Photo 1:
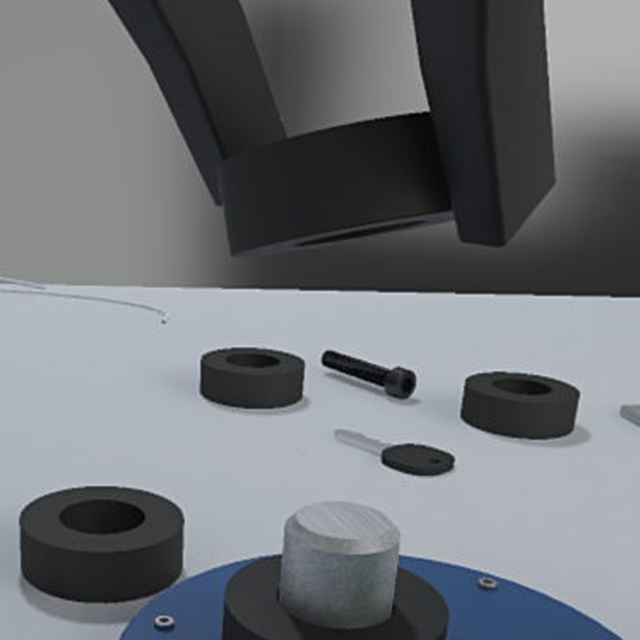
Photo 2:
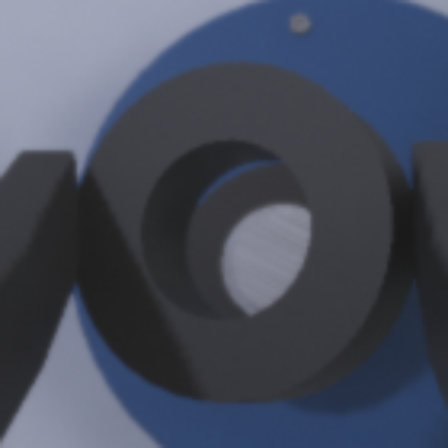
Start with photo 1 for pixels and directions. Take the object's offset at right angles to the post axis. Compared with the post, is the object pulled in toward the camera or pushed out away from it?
Pulled in
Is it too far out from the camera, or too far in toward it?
Too far in toward the camera, 2 mm.
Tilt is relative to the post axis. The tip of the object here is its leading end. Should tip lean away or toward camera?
away
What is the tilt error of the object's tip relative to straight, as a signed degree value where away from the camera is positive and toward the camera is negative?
-10°
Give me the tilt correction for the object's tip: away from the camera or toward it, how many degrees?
Away from the camera, 10°
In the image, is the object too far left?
Yes
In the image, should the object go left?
No
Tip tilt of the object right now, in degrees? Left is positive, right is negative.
-13°
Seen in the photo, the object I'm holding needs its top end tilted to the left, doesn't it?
No
